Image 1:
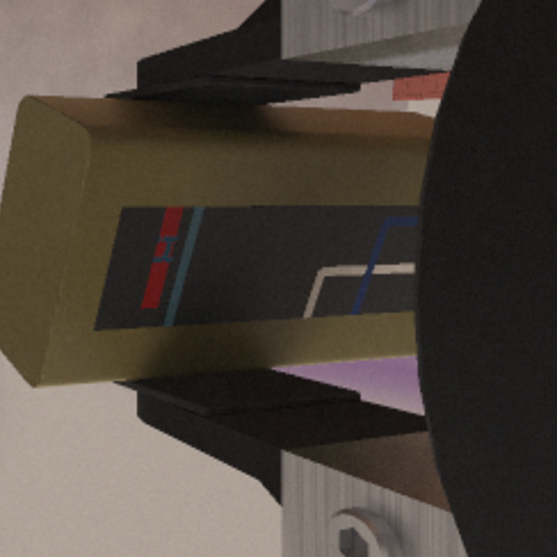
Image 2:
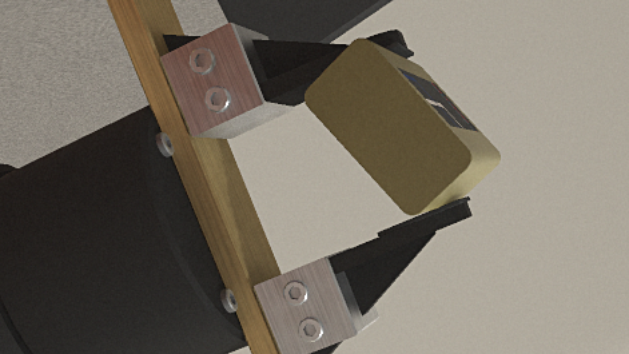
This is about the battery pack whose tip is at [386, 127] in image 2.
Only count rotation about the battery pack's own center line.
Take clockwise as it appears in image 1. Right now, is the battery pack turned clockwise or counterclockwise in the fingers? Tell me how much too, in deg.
21° clockwise

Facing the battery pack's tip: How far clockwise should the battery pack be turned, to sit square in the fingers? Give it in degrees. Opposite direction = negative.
21
